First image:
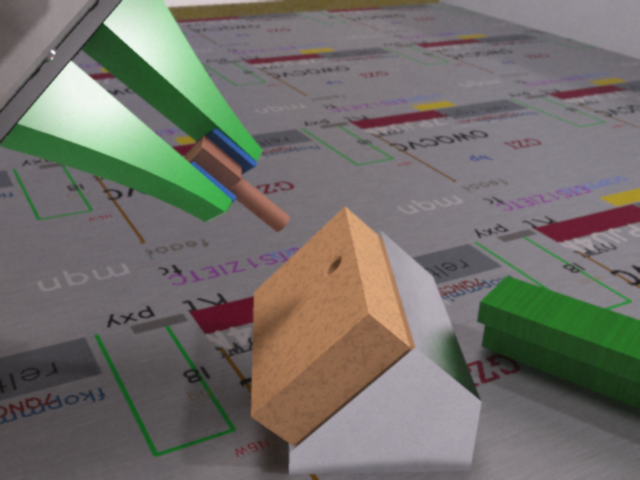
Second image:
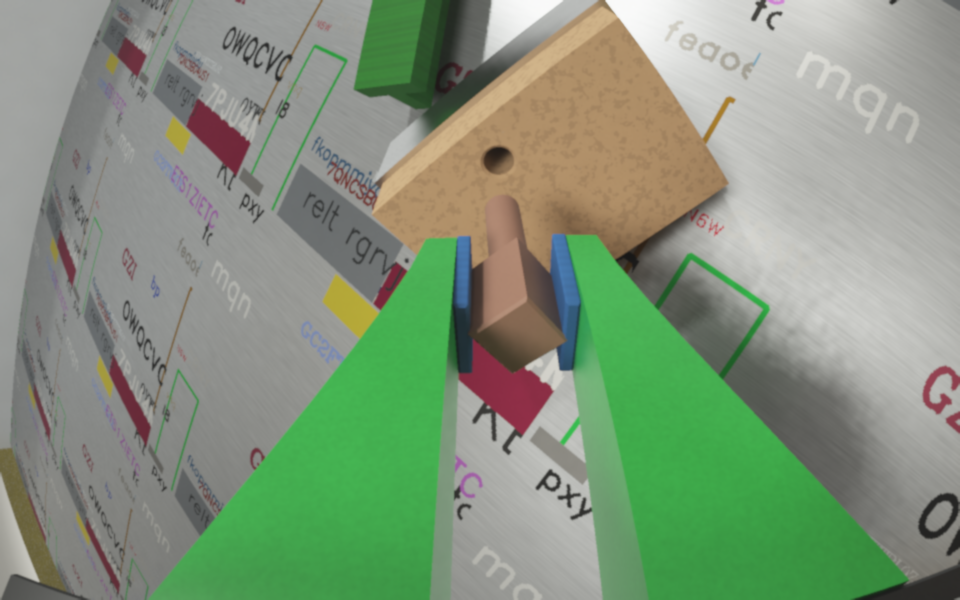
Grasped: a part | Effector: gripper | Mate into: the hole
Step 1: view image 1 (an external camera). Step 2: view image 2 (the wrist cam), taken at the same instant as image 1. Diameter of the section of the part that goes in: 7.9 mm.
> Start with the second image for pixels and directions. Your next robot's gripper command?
It's lined up and straight, so guide it straight in.
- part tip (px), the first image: (282, 223)
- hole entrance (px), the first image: (332, 265)
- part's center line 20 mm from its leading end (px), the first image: (244, 192)
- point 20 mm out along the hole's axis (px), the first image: (296, 235)
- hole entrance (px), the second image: (498, 162)
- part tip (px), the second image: (502, 210)
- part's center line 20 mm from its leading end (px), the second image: (508, 256)
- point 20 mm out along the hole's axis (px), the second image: (501, 195)
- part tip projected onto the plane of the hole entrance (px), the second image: (499, 162)
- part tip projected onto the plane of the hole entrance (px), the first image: (332, 265)
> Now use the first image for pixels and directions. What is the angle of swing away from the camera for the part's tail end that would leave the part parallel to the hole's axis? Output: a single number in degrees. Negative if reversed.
2.2
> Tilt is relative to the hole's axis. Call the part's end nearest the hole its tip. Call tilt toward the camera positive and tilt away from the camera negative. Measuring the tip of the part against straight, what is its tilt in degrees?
-2.2°
